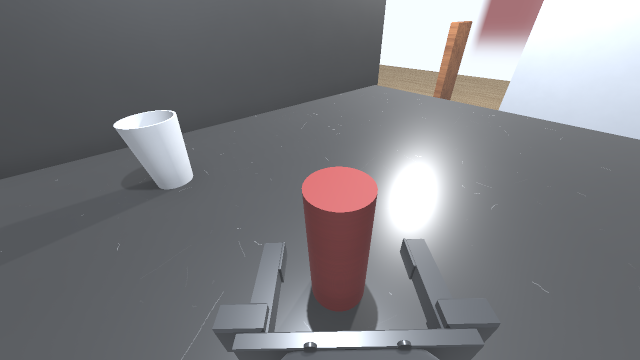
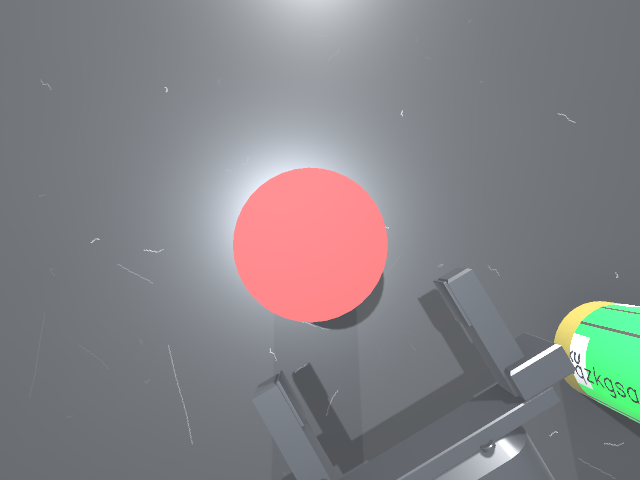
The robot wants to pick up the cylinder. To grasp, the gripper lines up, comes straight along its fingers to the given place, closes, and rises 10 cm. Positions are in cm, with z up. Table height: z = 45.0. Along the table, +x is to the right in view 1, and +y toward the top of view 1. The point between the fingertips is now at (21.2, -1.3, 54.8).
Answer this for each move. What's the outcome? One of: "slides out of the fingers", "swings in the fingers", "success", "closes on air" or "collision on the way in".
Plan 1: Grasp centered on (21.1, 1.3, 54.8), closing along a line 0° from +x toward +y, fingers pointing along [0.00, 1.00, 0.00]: success
